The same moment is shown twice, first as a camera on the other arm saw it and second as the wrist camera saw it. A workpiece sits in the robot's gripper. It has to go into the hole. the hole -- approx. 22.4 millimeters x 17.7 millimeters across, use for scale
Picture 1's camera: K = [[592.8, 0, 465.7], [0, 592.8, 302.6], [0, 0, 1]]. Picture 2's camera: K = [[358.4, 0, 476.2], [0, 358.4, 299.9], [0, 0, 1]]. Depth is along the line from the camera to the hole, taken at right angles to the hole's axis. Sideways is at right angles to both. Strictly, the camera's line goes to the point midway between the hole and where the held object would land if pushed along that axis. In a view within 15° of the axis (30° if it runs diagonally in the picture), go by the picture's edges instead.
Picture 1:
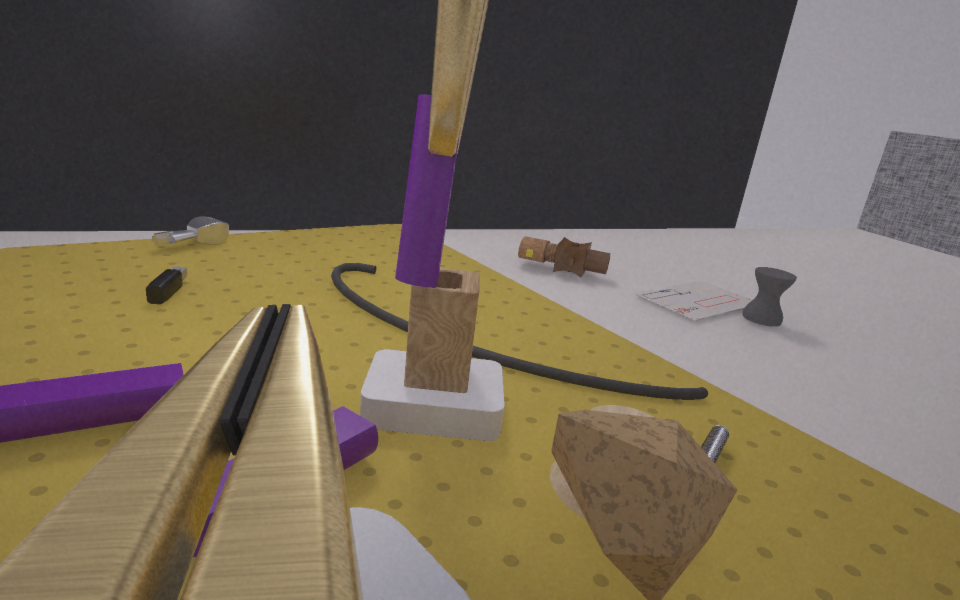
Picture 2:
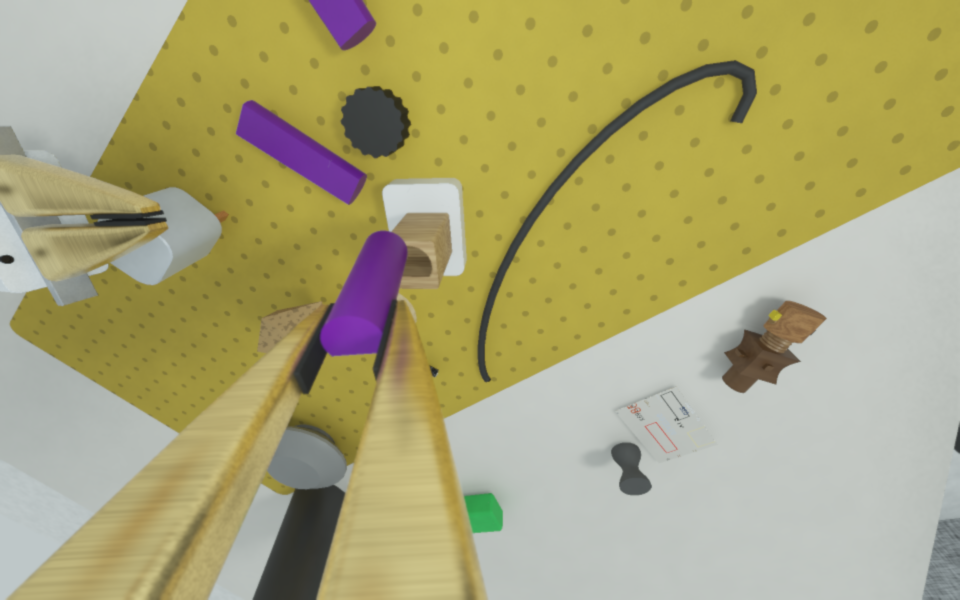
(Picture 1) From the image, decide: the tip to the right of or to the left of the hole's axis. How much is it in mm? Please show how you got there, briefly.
Tip at (421, 281), hole at (447, 278)
Gap along the axis ≈ 1.8 mm
Pushed straight in, it lands at (421, 285)
Its miss has a component of 24.7 px to the left
Scale that way ≈ 2.41 px/mm
Offset = 24.7 / 2.41 = 10.2 mm
So: Left, 10.2 mm

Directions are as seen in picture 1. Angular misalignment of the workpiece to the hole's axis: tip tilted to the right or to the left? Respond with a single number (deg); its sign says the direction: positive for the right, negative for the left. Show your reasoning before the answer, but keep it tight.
Tip at (421, 281)
50 mm back along its center line: (439, 155)
If it were straight, that would be at (432, 156)
The difference has a component of 7.2 px to the right
At about 2.63 px/mm, that's 7.2 / 2.63 = 2.7 mm
Its back end leans asin(2.7 / 50) = 3° that way, so its tip points to the left
So: -3

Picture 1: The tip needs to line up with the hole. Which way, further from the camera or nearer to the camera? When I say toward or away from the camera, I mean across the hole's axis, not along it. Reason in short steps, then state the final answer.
Picture 1: tip at (421, 281), hole at (447, 278)
Picture 2: tip at (385, 250), hole at (410, 266)
Let g be the gap along the axis, d the offset away from picture 1's camera, and s the offset to the right in picture 1
s ≈ -10.3 mm
In picture 1 it looks -1.9 mm out along the axis: 0.94 g + 0.33 d + 0.01 s = -1.9
In picture 2 it looks -14.7 mm across the axis (right is positive): 0.8 d + 0.6 s = -14.7
Solving: g = 1.8 mm, d = -10.6 mm
So: Further

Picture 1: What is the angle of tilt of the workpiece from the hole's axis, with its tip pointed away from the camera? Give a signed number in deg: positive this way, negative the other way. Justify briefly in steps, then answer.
If it were straight, the workpiece would be seen about 70° from end-on
It's seen about 79° from end-on
Its back end leans 79 - 70 = 9° further from the camera, so its tip points nearer to the camera
So: -9
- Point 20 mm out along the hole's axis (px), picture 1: (451, 233)
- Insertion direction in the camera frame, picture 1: [-0.10, 0.93, 0.36]
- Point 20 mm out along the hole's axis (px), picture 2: (400, 284)
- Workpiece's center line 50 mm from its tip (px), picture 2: (365, 307)
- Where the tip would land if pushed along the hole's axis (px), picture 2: (387, 249)

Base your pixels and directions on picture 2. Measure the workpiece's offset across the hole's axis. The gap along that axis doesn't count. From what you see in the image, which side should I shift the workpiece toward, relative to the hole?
The right

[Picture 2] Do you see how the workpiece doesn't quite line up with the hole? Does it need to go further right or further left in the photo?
It needs to go further right.
